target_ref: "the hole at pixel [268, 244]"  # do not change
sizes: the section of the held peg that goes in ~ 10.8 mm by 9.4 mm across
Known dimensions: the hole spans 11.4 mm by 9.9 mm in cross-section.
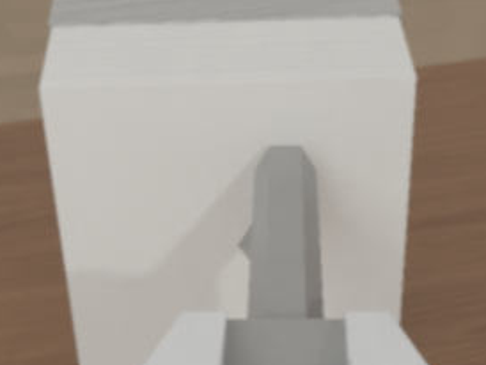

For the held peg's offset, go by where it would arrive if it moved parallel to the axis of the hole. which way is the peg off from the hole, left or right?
right
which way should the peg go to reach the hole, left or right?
left
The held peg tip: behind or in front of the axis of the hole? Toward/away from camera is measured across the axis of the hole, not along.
In front
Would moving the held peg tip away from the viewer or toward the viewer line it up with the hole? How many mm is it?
Away, 17.6 mm
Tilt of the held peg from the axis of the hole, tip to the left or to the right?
Right
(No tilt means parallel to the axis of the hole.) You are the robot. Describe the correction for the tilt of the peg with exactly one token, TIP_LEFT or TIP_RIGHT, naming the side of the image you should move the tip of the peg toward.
TIP_LEFT
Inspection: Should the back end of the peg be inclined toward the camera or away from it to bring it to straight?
The back end should be inclined 8° away from the camera.
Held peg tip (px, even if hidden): (285,168)
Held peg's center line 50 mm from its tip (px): (285,316)
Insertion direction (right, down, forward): [-0.06, -0.63, 0.77]
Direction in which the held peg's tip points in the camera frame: [0.00, -0.53, 0.85]
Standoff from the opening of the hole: 2.8 mm
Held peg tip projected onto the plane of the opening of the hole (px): (284,160)
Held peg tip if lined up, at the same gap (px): (269,252)
